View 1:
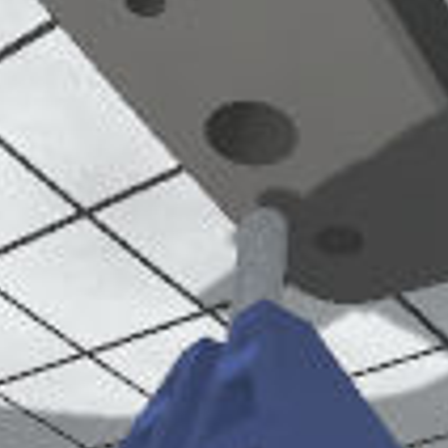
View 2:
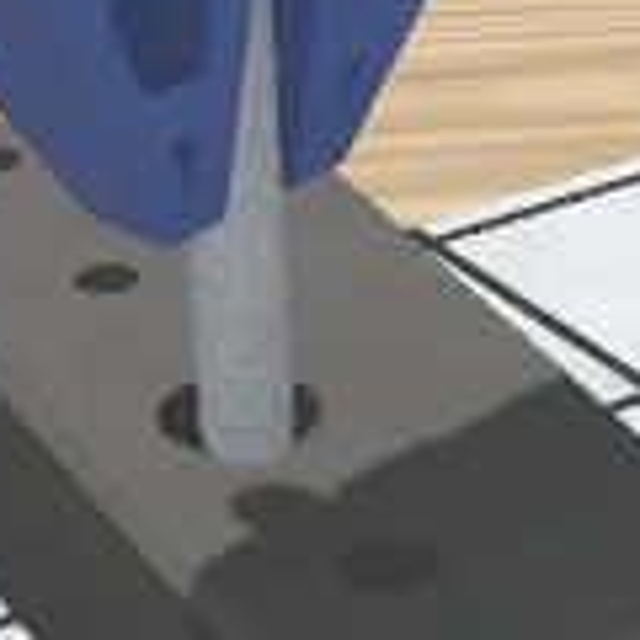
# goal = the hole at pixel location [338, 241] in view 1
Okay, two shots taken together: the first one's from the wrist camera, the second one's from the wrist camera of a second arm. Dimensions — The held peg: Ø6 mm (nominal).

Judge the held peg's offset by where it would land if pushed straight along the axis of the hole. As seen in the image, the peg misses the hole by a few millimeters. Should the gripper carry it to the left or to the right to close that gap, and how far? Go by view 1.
To the right, 9.7 mm
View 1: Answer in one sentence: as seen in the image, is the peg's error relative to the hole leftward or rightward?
Its error is leftward.
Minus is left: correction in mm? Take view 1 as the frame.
9.7 mm
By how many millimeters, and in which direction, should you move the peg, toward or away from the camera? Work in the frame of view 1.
7.9 mm away from the camera
